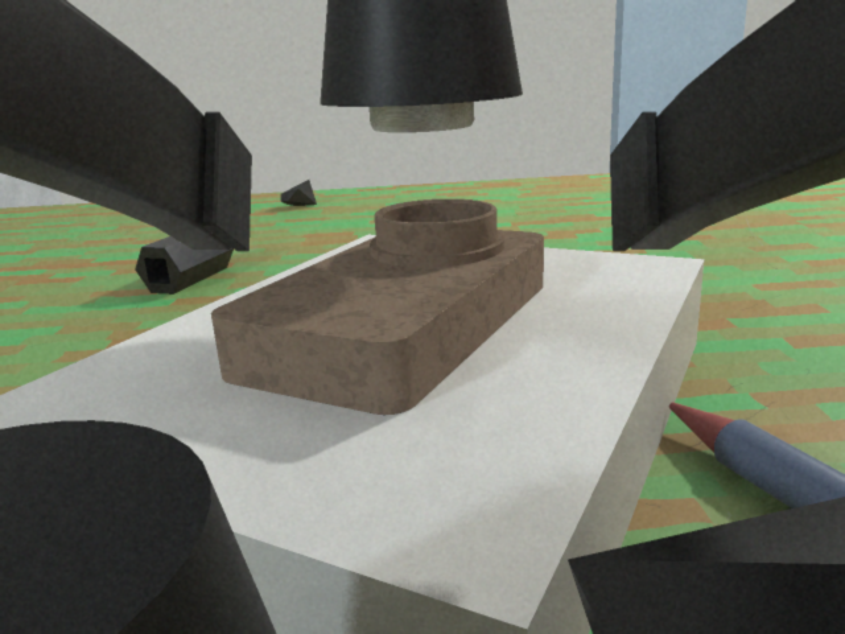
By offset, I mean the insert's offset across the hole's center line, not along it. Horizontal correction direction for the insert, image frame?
right
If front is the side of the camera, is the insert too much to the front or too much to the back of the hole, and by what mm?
Too much to the back, 5 mm.
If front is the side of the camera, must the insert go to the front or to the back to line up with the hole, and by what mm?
To the front, 5 mm.
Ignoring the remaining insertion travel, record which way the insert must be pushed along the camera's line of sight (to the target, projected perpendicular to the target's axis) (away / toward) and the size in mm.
Toward, 5 mm
